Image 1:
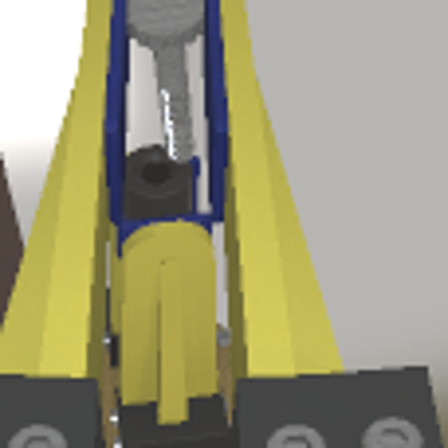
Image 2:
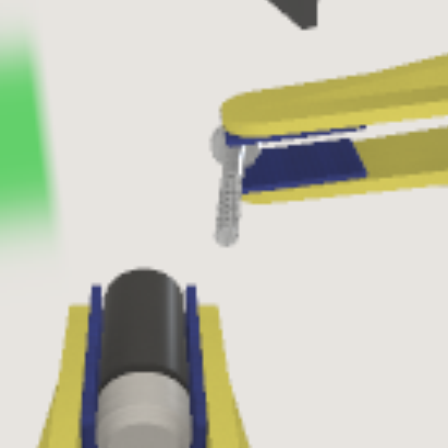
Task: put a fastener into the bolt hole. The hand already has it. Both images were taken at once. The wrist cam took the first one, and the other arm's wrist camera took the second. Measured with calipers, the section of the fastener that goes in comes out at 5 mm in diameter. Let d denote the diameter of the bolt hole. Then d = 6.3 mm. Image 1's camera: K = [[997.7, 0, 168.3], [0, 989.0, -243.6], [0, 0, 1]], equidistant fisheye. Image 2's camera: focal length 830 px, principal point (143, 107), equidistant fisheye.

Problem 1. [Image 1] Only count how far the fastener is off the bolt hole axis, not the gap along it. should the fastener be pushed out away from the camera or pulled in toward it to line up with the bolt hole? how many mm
pushed out away from the camera, 16.5 mm
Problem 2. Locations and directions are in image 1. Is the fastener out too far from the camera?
No
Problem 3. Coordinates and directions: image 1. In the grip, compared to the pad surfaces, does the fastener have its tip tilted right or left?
right
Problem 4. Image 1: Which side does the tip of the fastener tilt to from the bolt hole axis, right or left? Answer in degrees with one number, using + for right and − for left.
4
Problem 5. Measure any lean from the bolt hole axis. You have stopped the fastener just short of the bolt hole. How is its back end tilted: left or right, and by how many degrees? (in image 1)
Left, 4°
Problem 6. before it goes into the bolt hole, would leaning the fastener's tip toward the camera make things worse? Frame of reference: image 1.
no
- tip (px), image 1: (180, 151)
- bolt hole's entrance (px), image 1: (156, 169)
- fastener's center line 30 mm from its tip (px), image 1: (168, 40)
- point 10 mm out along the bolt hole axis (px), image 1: (155, 135)
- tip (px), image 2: (226, 237)
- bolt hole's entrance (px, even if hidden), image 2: (143, 299)
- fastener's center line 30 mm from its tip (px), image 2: (234, 158)
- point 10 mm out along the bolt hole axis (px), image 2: (143, 267)
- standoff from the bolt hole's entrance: 23.3 mm
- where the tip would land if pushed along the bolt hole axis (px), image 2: (236, 307)
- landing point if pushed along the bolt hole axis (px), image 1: (179, 233)
